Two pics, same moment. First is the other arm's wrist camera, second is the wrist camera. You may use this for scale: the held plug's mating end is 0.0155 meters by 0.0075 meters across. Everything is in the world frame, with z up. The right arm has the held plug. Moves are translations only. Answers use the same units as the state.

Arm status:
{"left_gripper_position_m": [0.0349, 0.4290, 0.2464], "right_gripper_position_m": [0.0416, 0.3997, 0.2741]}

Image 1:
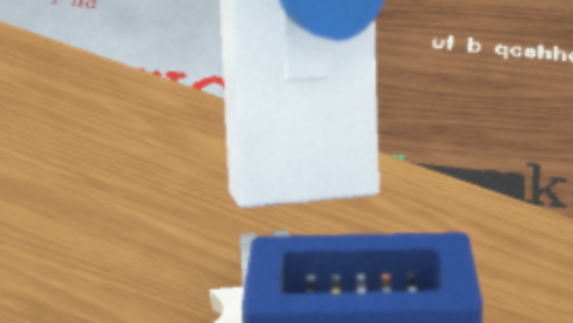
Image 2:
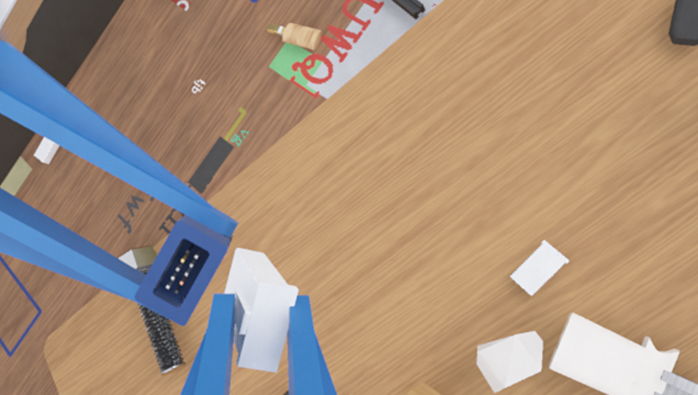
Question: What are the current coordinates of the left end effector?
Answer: [0.0349, 0.4290, 0.2464]
